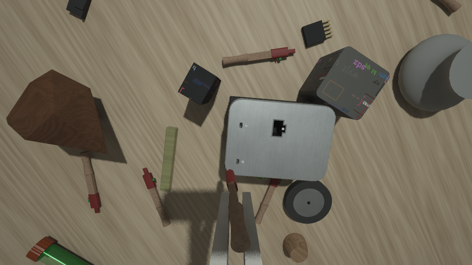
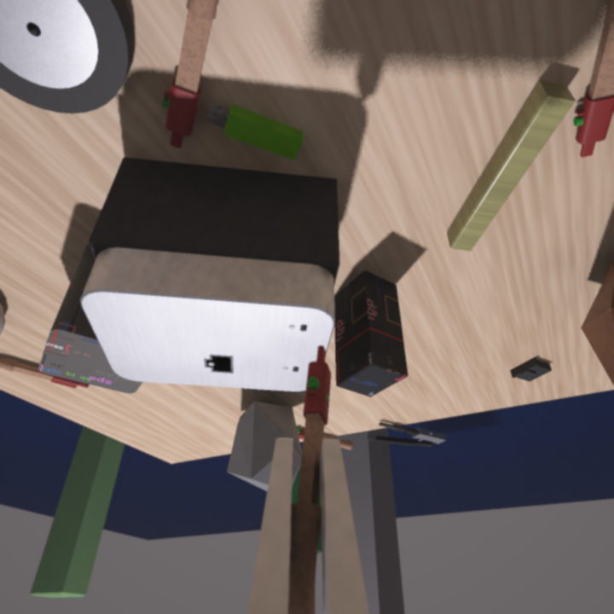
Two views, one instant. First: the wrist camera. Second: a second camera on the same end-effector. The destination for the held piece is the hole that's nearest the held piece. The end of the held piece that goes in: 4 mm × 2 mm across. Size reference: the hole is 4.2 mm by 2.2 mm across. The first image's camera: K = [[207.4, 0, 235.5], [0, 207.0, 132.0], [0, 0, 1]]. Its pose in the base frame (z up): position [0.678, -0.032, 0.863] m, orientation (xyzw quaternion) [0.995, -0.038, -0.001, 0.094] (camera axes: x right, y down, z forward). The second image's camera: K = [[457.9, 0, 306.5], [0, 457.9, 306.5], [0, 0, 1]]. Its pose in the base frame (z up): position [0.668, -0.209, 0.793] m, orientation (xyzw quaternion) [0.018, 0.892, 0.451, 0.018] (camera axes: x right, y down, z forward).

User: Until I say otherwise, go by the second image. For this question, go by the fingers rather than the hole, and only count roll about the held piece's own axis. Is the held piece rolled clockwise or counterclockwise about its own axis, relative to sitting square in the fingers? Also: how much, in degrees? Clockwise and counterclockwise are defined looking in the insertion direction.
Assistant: Hard to tell from this view: somewhere between 7° counterclockwise and 42° counterclockwise. A closer look or another angle would help.
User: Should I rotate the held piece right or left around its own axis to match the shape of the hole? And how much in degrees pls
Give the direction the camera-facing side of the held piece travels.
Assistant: Can't tell exactly from this view: probably between 2° right and 37° right. A closer look or another angle would help.
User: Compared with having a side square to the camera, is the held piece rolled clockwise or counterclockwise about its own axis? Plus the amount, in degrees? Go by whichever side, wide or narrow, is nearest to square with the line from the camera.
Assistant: Unclear from this view: probably between 12° clockwise and 23° counterclockwise. A closer look or another angle would help.
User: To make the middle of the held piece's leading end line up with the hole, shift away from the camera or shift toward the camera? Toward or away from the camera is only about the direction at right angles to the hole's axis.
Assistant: away
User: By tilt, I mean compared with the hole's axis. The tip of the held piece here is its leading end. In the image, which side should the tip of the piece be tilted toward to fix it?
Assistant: Left
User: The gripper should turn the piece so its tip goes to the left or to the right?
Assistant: So the tip goes to the left.
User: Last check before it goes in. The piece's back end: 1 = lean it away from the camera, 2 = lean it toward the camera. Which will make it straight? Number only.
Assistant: 1
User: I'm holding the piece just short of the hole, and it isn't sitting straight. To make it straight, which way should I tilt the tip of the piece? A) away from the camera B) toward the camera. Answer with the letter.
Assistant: B
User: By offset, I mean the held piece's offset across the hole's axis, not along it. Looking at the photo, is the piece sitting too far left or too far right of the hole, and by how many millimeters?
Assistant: Too far right, 5.9 mm
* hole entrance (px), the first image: [237, 161]
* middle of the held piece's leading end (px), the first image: [230, 171]
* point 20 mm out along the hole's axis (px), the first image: [238, 170]
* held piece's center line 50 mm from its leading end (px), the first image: [236, 212]
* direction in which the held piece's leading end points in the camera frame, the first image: [-0.09, -0.22, 0.97]
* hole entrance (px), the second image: [303, 327]
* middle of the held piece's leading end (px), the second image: [321, 348]
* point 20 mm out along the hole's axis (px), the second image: [302, 382]
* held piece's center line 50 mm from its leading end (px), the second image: [305, 522]
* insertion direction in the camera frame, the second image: [0.02, -0.81, 0.59]
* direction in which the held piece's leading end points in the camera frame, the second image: [0.10, -0.78, 0.62]
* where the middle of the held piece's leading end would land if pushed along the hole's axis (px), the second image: [321, 321]
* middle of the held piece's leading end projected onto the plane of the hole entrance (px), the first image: [230, 166]
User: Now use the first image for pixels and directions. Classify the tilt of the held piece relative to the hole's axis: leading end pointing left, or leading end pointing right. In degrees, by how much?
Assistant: left, 5°
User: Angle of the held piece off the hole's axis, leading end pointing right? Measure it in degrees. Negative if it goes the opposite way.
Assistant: -5
